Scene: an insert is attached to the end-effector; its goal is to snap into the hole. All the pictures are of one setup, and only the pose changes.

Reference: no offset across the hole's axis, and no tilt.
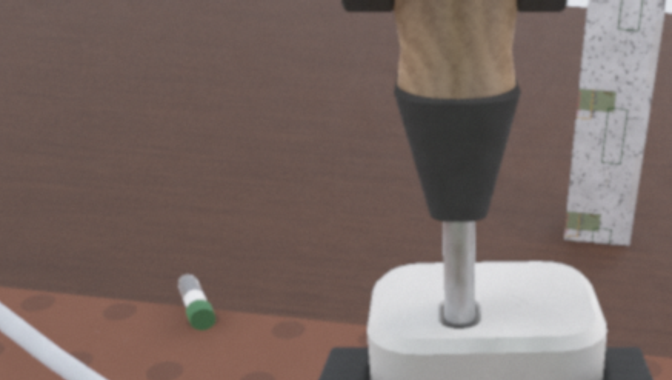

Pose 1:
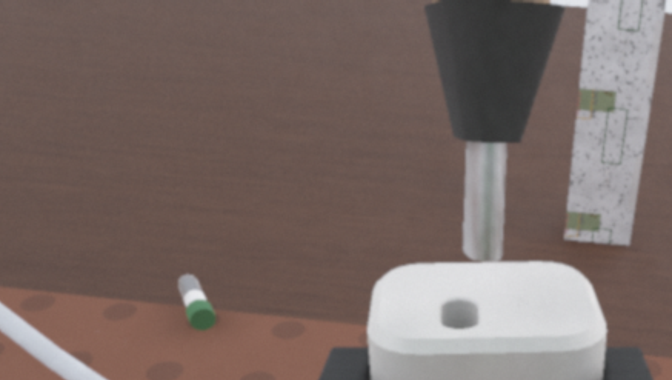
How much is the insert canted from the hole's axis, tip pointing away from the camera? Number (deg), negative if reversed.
-11.0
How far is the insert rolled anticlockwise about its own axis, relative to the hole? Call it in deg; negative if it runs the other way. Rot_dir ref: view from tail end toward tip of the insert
11.6
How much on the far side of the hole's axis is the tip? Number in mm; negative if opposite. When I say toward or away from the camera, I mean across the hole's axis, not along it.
0.2
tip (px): (481, 255)

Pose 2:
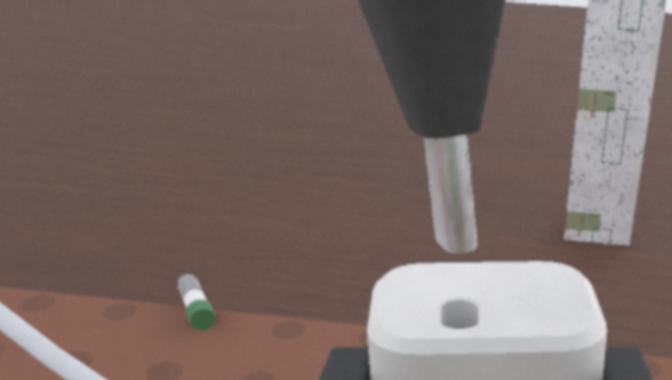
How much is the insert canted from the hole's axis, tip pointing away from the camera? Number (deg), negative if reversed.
-3.0
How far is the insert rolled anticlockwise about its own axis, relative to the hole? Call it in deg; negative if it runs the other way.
18.3
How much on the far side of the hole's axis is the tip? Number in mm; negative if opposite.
-0.3
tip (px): (456, 243)

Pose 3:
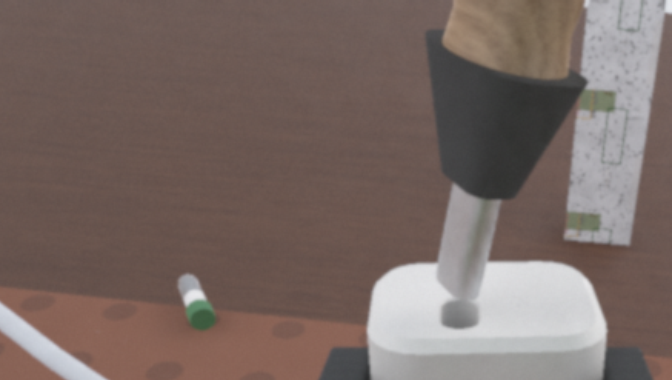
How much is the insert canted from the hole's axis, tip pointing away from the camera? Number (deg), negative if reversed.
2.0
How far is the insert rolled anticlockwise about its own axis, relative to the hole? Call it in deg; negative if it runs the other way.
27.9
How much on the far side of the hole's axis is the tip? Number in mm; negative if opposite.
-0.1
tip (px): (456, 286)
